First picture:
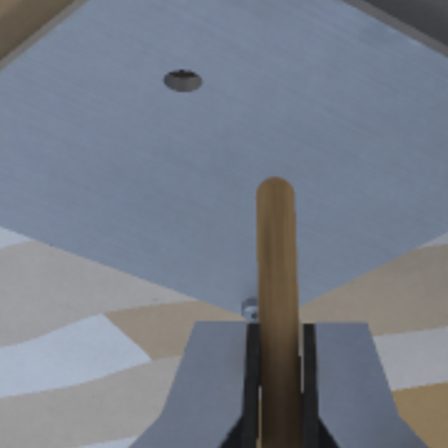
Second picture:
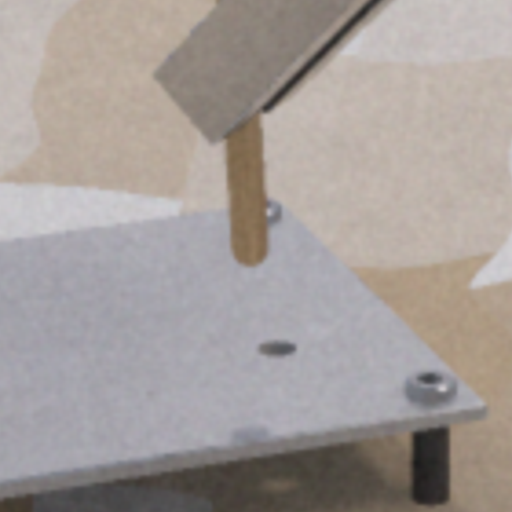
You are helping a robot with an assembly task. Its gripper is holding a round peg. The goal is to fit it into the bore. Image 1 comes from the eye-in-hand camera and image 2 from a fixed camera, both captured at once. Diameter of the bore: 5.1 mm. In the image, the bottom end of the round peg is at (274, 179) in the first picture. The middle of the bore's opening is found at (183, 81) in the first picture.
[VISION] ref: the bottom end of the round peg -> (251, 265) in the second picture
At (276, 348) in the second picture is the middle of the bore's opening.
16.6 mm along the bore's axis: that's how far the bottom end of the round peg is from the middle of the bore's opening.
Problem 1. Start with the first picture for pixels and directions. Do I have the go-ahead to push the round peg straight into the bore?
Not yet. Swing the round peg's back end 2 deg left, pivoting on its tip. Shift the round peg 11.9 mm left and 4.0 mm away from the camera. Then slide it straight in.
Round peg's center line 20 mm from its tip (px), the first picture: (279, 331)
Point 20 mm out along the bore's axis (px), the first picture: (176, 216)
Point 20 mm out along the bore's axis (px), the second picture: (274, 204)
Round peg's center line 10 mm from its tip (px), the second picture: (246, 191)
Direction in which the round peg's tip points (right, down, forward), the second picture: [0.05, 0.94, 0.35]
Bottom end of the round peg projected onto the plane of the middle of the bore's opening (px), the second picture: (253, 387)
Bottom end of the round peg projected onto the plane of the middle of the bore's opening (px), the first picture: (276, 66)
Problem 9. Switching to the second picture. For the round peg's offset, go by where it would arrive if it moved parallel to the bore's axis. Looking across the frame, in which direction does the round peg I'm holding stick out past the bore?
To the left.
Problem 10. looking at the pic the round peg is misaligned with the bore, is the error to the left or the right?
to the left
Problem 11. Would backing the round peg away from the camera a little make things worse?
No
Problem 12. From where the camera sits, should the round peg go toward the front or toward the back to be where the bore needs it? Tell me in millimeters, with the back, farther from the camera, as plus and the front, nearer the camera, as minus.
+12.2 mm
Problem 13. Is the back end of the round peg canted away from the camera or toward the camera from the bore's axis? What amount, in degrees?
1 deg toward
